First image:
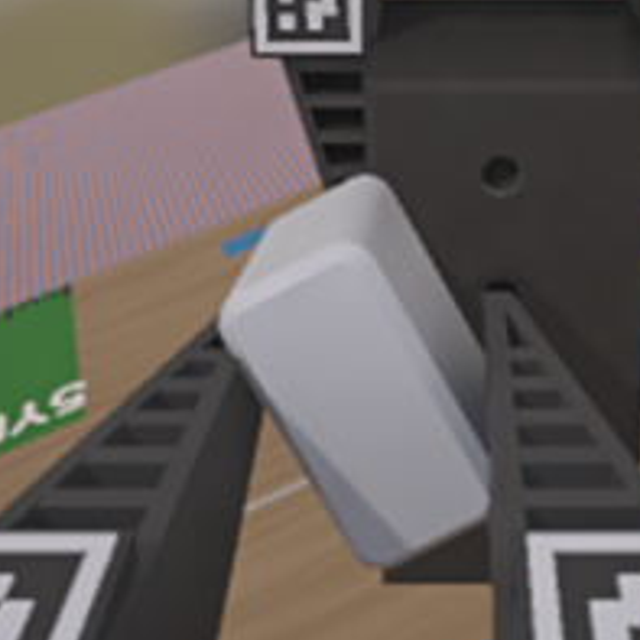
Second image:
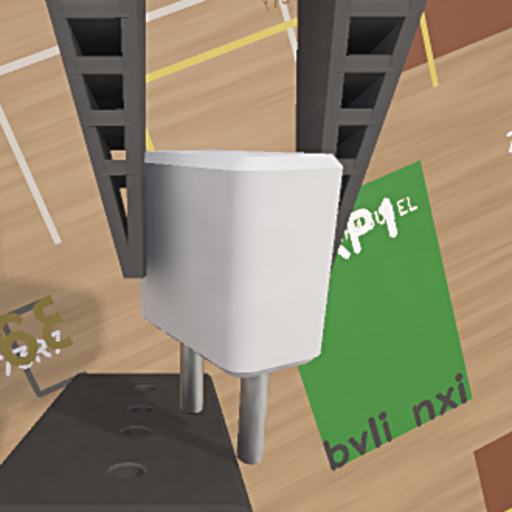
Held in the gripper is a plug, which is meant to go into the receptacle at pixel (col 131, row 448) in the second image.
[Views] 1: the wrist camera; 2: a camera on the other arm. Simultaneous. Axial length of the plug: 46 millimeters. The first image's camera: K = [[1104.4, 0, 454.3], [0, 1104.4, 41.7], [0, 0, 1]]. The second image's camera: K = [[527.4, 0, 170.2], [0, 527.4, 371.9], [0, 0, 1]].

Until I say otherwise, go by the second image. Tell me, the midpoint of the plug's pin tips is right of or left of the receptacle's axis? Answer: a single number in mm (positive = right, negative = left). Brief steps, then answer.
Tip at (218, 432), receptacle at (131, 448)
Gap along the axis ≈ 2.2 mm
Pushed straight in, it lands at (217, 444)
Its miss has a component of 86.1 px right
Scale that way ≈ 5.68 px/mm
Offset = 86.1 / 5.68 = 15.2 mm
Answer: 15.2
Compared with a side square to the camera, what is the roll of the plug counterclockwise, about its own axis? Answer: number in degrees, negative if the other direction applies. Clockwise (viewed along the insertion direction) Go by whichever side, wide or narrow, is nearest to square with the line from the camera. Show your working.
Across its tip, its midline runs from (208, 435) to (228, 429)
Square to the camera, that would run from (206, 431) to (230, 432)
So it's rolled about 34° counterclockwise
Answer: 34
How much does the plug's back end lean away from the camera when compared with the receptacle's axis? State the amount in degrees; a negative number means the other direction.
-12
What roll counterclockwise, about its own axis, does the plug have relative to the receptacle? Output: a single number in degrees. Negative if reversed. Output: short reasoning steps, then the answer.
Across its tip, its midline runs from (208, 435) to (228, 429)
Matched to the receptacle, that would run from (206, 432) to (230, 432)
So it's rolled about 28° counterclockwise
Answer: 28
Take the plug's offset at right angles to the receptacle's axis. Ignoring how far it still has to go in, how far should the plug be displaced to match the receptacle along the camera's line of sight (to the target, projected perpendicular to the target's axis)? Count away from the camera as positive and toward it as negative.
-2.1 mm
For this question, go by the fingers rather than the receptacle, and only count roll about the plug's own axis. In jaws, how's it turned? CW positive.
-28°
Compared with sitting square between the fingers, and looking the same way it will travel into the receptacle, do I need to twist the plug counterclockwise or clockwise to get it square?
clockwise
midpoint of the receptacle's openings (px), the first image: (501, 238)
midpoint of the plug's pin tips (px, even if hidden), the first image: (390, 259)
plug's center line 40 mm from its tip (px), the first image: (366, 389)
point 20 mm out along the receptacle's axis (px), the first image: (507, 320)
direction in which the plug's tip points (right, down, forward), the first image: [0.00, -0.13, 0.99]
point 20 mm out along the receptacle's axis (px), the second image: (129, 334)
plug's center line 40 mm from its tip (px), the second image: (227, 195)
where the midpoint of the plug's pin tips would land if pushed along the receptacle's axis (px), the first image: (391, 251)
